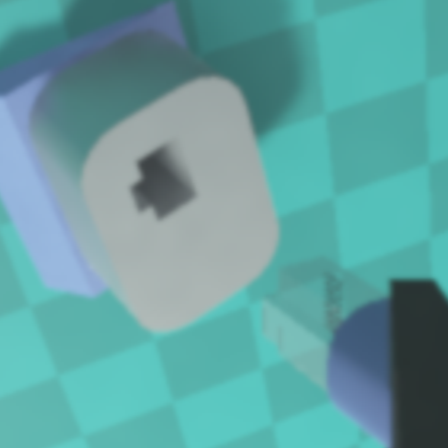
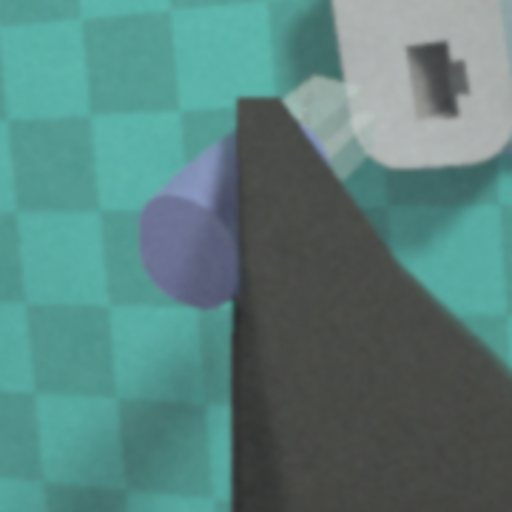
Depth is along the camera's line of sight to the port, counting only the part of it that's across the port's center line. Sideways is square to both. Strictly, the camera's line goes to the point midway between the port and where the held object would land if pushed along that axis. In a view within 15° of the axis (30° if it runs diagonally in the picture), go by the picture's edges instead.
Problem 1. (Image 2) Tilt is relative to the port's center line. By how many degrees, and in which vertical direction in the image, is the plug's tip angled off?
14° up
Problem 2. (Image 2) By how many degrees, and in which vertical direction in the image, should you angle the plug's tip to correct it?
14° down
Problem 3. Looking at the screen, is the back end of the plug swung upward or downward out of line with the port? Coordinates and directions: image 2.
downward
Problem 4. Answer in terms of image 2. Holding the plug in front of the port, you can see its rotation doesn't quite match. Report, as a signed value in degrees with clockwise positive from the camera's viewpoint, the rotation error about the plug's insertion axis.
+21 degrees
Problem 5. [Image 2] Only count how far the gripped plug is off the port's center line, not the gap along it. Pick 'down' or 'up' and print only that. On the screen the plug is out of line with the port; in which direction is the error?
down
